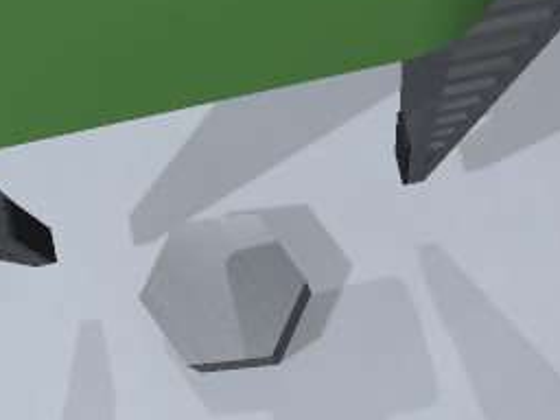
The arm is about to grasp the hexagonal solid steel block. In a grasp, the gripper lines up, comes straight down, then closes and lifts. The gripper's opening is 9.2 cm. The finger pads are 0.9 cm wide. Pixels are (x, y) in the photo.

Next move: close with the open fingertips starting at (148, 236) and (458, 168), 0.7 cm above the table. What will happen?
A finger catches its edge, and pushes it aside.
